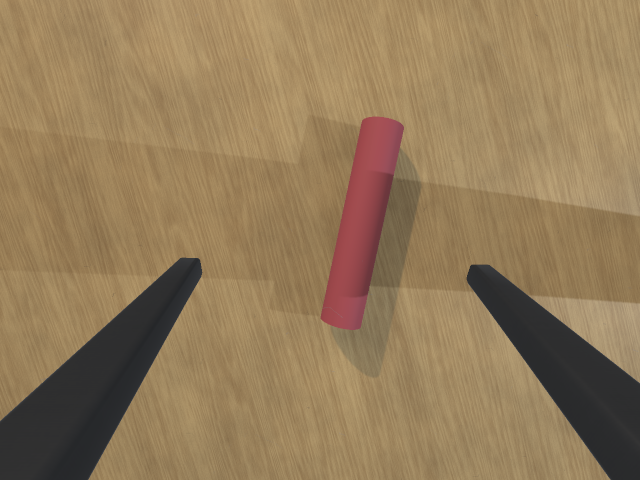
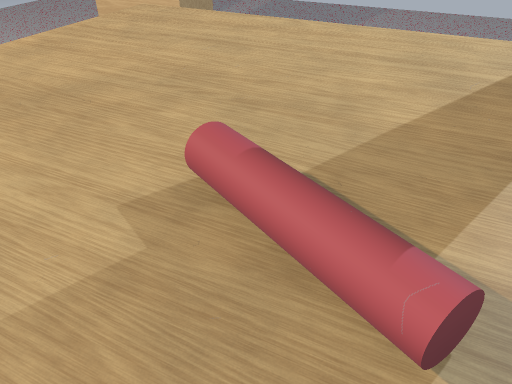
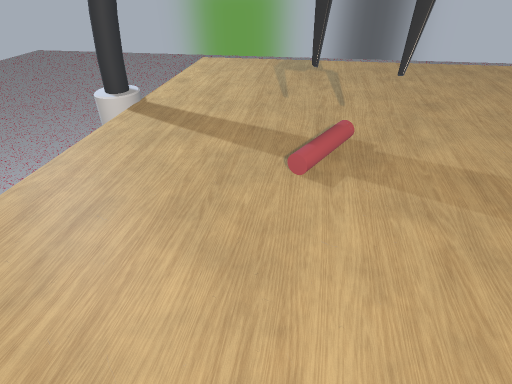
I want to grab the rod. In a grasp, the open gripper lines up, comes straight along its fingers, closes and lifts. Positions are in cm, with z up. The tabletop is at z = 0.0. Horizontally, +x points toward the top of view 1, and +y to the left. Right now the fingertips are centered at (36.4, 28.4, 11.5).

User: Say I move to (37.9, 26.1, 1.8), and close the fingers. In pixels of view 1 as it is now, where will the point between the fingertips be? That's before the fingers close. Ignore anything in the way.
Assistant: (357, 226)

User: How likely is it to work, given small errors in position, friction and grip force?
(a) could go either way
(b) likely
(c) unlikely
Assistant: b

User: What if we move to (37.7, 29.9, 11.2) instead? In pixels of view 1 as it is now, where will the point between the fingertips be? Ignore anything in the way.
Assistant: (295, 234)

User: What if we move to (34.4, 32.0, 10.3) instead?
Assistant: (246, 314)

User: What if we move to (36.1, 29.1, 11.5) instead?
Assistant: (318, 278)

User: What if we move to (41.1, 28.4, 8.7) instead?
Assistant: (331, 158)

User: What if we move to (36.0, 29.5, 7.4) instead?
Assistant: (308, 265)

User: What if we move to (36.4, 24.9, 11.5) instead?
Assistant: (428, 268)

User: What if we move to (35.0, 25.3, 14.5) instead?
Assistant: (455, 336)

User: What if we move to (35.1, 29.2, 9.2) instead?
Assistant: (313, 291)
